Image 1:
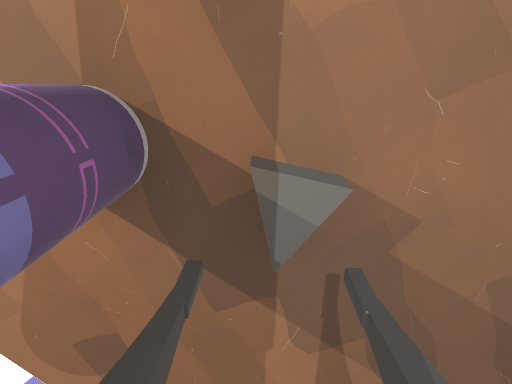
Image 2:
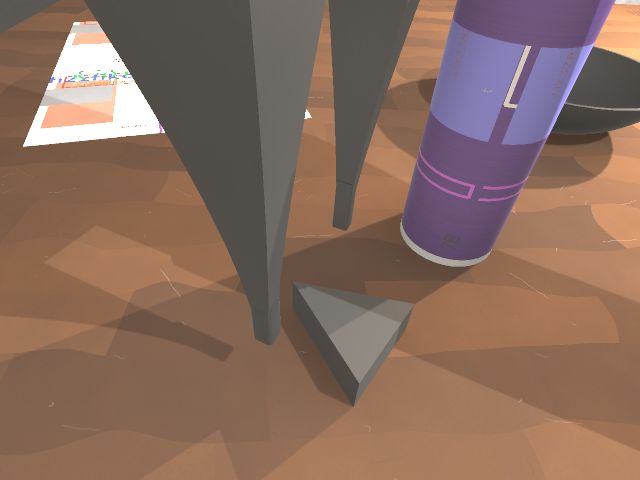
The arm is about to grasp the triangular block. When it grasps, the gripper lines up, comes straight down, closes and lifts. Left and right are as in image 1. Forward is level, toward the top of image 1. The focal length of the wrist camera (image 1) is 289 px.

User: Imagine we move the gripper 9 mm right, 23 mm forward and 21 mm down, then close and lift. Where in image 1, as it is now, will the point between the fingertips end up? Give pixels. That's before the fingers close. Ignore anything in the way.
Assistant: (291, 203)

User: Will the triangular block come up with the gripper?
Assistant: Yes

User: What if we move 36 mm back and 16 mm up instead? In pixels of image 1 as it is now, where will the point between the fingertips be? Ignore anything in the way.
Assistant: (272, 366)

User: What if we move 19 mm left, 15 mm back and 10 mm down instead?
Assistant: (232, 282)
